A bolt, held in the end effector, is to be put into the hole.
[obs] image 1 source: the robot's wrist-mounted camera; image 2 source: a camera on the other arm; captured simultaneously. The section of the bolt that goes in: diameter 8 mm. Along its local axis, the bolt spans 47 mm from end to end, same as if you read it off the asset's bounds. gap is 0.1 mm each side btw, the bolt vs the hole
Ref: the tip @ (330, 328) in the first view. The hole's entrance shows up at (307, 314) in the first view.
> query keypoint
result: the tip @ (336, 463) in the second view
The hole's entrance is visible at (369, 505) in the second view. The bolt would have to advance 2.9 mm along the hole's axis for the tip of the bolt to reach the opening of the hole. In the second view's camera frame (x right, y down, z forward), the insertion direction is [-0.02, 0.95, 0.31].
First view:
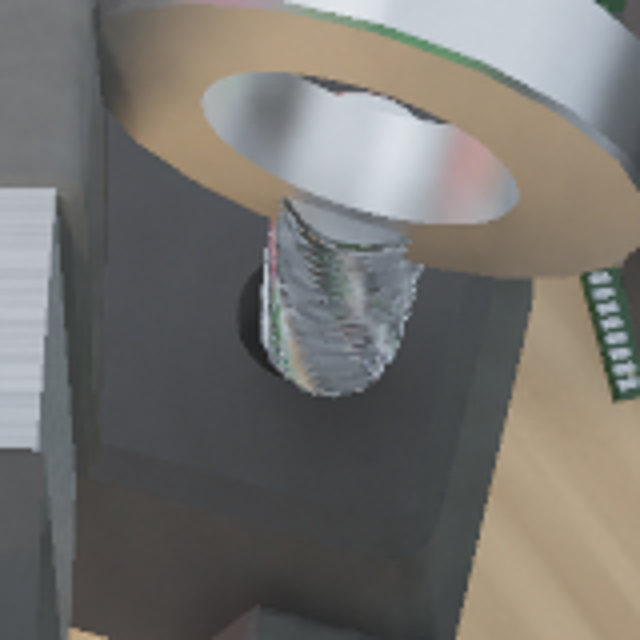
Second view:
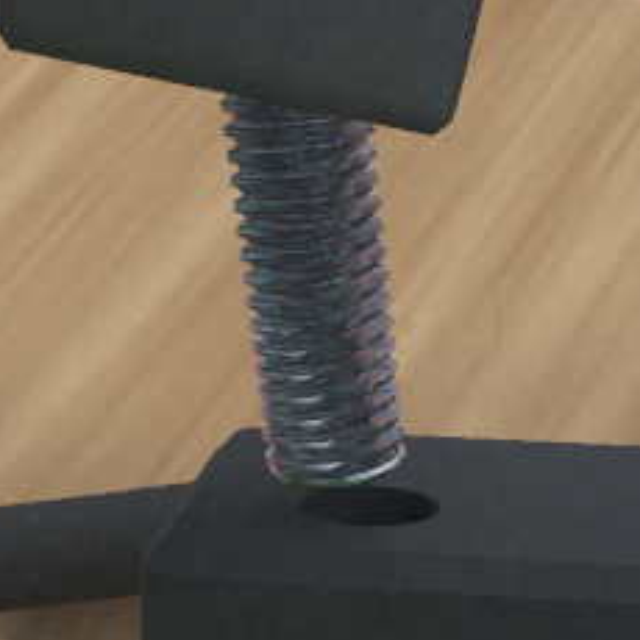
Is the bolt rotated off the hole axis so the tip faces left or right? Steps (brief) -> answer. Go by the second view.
Tip at (336, 463)
10 mm back along its center line: (317, 291)
If it were straight, that would be at (342, 285)
The difference has a component of 24.3 px left
At about 18.53 px/mm, that's 24.3 / 18.53 = 1.3 mm
Its tail end leans asin(1.3 / 10) = 7° that way, so its tip points right
Final answer: right
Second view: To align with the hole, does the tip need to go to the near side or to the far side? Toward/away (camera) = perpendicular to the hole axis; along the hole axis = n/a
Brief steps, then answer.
The second view: tip at (336, 463), hole at (369, 505)
The first view: tip at (330, 328), hole at (307, 314)
Let g be the gap along the axis, d the offset away from the second view's camera, and s the offset to the right in the second view
s ≈ -1.9 mm
In the second view it looks 2.3 mm out along the axis: 0.96 g + 0.28 d = 2.3
In the first view it looks 1.2 mm across the axis (right is positive): -0.95 d + 0.31 s = 1.2
Solving: g = 2.9 mm, d = -1.9 mm
Final answer: far side
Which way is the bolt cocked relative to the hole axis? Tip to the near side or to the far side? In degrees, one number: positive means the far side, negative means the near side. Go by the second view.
+7
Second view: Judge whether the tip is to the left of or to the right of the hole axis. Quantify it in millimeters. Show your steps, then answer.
Tip at (336, 463), hole at (369, 505)
Gap along the axis ≈ 2.9 mm
Pushed straight in, it lands at (335, 513)
Its miss has a component of 33.5 px left
Scale that way ≈ 17.37 px/mm
Offset = 33.5 / 17.37 = 1.9 mm
Final answer: left, 1.9 mm
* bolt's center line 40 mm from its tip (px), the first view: (383, 44)
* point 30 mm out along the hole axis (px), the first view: (271, 34)
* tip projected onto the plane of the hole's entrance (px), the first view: (332, 351)
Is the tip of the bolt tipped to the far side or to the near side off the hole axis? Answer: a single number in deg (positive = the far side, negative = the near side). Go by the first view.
+9
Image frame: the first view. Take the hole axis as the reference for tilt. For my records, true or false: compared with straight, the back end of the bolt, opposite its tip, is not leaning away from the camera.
True
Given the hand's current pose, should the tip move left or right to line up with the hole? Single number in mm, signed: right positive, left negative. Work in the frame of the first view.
-1.2
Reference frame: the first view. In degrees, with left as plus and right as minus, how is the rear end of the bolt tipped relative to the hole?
-5°
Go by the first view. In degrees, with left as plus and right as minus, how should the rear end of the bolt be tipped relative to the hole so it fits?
+5°
